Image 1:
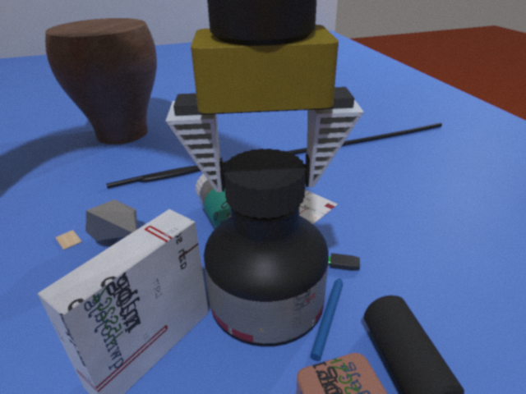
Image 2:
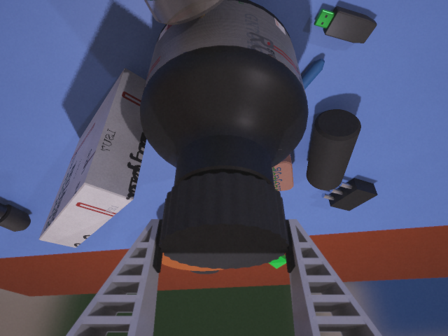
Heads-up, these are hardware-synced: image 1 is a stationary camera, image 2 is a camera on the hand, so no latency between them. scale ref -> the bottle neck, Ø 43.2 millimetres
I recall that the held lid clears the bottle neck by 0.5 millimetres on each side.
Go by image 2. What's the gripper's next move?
It's lined up and straight, so guide it straight on.
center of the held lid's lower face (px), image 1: (264, 194)
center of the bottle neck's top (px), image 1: (264, 199)
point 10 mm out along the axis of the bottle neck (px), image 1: (264, 185)
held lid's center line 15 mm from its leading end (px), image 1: (264, 173)
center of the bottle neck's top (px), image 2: (223, 196)
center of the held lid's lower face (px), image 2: (223, 205)
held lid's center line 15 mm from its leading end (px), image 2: (223, 239)
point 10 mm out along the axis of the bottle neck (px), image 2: (223, 218)
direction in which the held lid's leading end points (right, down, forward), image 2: [0.00, -0.81, 0.59]
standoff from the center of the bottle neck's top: 3.9 mm
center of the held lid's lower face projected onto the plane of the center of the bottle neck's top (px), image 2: (224, 197)
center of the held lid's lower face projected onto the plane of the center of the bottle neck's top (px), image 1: (265, 199)
